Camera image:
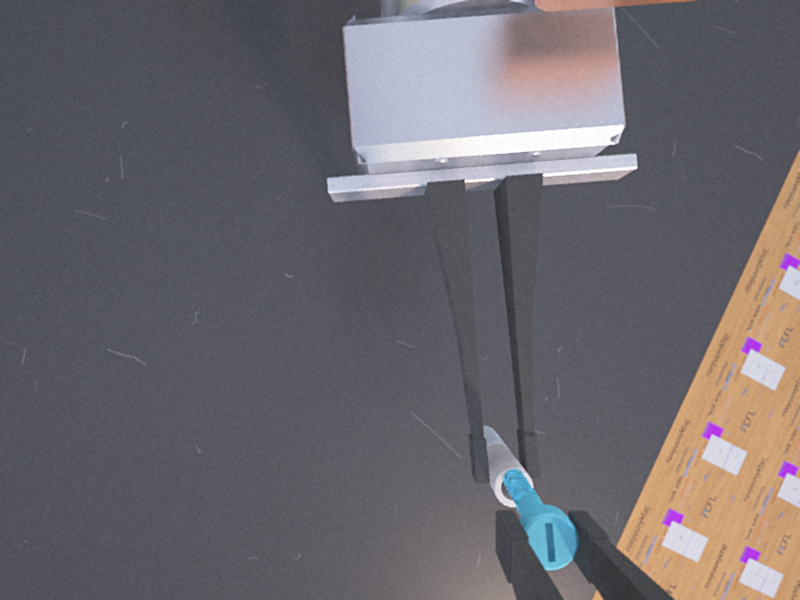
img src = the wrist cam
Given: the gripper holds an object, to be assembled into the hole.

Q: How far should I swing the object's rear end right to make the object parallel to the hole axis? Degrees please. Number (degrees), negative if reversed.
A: 3

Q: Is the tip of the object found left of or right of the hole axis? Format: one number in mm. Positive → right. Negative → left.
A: 0.0

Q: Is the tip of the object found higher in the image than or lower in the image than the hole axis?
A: Higher

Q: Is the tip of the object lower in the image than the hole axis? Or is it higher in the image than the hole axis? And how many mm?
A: 3.3 mm higher

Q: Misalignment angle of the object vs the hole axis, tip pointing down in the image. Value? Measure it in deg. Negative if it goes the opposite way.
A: 1

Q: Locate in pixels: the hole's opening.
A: (513, 487)

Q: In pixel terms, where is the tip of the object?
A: (514, 478)

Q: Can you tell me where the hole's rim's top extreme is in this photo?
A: (513, 474)

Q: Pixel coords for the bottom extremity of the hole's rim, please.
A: (513, 500)

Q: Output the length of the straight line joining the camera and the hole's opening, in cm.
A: 21.8 cm

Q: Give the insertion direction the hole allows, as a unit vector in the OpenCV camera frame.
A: [-0.01, -0.01, 1.00]

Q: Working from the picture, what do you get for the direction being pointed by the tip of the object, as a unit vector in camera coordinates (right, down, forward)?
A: [0.03, 0.02, 1.00]

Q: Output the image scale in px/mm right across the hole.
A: 2.7

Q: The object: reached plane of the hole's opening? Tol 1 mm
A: Yes

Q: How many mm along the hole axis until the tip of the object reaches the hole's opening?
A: 0.3 mm

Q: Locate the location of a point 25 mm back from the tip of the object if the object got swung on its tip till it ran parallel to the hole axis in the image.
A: (531, 504)

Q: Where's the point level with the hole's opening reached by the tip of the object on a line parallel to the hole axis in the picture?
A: (513, 478)

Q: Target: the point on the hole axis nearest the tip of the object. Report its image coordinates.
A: (513, 488)
